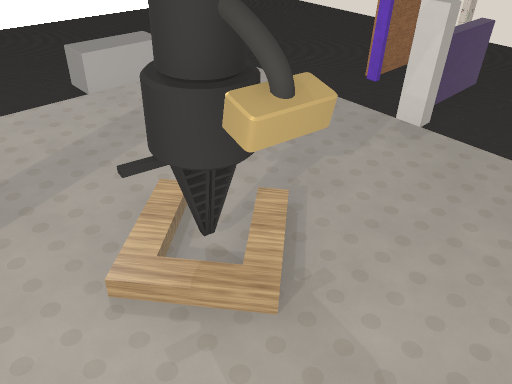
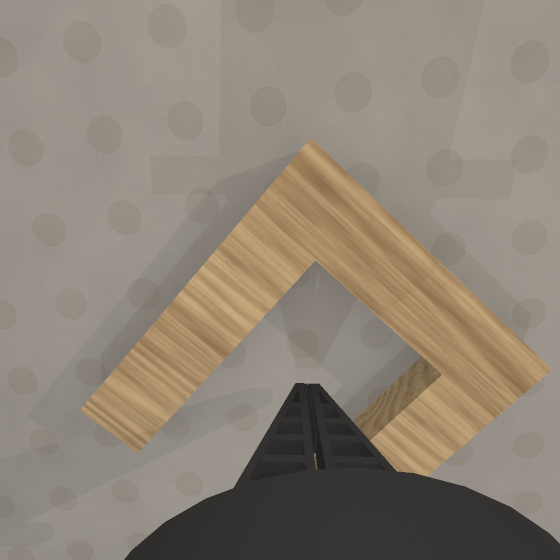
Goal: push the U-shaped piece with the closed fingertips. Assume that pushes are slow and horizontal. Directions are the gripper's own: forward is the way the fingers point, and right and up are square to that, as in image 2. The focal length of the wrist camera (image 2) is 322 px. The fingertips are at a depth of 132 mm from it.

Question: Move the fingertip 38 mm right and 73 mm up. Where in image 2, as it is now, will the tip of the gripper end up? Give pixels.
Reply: (417, 209)

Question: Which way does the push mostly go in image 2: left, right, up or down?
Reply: up

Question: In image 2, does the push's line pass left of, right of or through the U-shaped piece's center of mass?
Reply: Through it

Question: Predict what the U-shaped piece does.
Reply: It slides along with almost no turn.
